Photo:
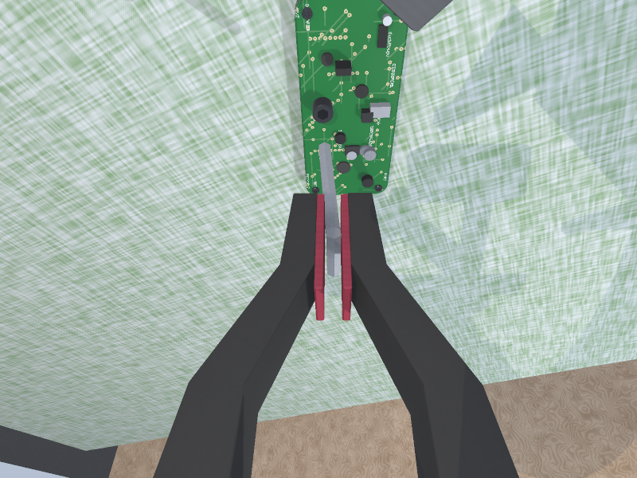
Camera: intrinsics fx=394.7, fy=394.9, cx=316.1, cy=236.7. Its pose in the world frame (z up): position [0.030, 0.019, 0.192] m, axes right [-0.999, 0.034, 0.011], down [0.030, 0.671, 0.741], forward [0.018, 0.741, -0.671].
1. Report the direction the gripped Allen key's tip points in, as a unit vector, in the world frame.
[0.04, 0.00, -1.00]
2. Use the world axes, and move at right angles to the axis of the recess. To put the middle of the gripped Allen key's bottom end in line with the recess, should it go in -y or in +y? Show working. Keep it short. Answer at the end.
Move right ≈ -0.1 mm, along [-1.00, -0.01, 0.00]
Move away from the camera ≈ 4.3 mm, along [-0.01, 1.00, 0.00]
y: -0.1 × -0.01 + 4.3 × 1.0 = 4.3 mm
Answer: +y
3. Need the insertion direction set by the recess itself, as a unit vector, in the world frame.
[0.00, 0.00, -1.00]
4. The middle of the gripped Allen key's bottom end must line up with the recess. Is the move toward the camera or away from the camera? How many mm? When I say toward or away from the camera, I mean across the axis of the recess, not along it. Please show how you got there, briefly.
Tip at (324, 147), recess at (322, 114)
Gap along the axis ≈ 33.2 mm
Pushed straight in, it lands at (322, 106)
Its miss has a component of 8.1 px toward the camera
Scale that way ≈ 1.88 px/mm
Offset = 8.1 / 1.88 = 4.3 mm
Answer: 4.3 mm away
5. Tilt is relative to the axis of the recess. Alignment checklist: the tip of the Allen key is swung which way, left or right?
left
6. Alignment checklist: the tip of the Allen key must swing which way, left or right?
right
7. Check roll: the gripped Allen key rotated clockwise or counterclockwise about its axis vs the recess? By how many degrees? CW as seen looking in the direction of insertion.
0 degrees
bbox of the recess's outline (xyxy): [317, 109, 328, 119]
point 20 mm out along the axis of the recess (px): (323, 138)
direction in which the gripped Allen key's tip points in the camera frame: [-0.05, -0.74, 0.67]
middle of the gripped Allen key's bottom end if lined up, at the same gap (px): (324, 155)
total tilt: 2 degrees
